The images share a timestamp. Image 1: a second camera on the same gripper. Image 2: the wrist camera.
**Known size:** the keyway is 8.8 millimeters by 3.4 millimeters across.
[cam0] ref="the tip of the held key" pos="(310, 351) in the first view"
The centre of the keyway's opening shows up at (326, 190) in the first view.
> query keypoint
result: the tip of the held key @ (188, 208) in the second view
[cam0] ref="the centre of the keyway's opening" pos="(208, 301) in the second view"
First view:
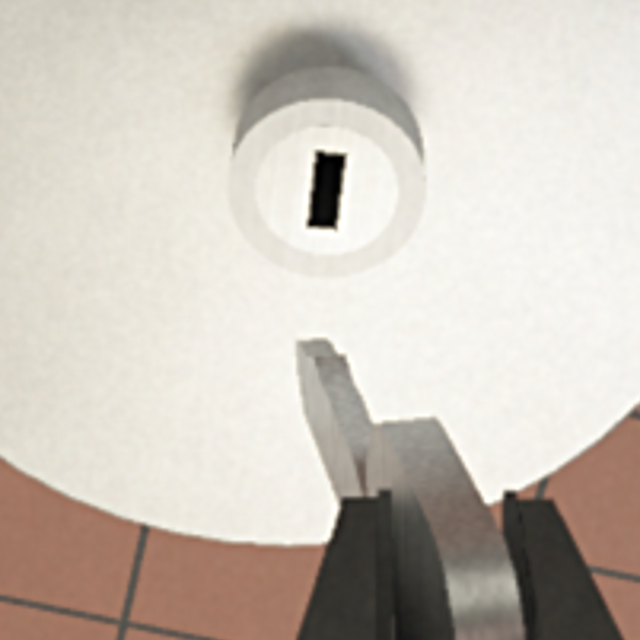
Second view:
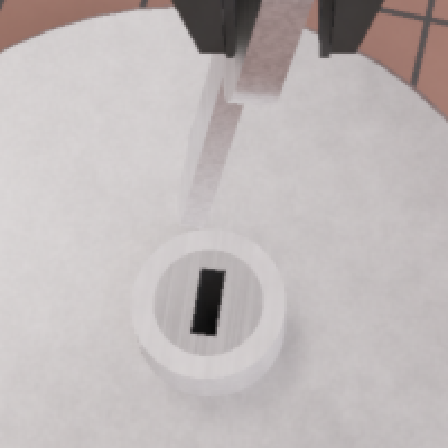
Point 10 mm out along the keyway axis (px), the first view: (324, 238)
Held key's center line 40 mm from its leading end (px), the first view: (420, 611)
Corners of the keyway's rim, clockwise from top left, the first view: (314, 149), (348, 152), (338, 231), (305, 228)
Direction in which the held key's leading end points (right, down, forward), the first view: [-0.14, -0.26, 0.96]
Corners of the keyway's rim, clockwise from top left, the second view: (200, 267), (226, 270), (216, 336), (189, 333)
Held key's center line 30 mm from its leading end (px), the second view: (238, 40)
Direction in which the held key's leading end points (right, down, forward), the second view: [-0.19, 0.60, 0.78]
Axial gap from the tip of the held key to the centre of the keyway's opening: 30 mm
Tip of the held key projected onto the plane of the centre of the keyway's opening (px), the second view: (202, 301)
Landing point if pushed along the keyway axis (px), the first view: (319, 190)
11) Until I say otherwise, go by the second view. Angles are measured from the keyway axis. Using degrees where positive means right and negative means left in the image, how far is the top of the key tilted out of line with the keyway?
12.7°
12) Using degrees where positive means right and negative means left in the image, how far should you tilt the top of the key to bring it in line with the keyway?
-12.7°
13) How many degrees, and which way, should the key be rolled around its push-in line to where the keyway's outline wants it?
7.0° clockwise.
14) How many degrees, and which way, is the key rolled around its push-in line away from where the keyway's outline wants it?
7.0° counterclockwise.
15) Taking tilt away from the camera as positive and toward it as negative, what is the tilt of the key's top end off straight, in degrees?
+5.6°
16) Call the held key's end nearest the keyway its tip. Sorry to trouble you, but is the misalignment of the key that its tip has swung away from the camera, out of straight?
No
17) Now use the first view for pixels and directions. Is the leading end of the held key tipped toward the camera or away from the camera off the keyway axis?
Away
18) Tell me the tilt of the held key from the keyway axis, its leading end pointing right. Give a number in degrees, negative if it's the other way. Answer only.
-11.1
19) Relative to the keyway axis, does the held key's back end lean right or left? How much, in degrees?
Right, 11.1°
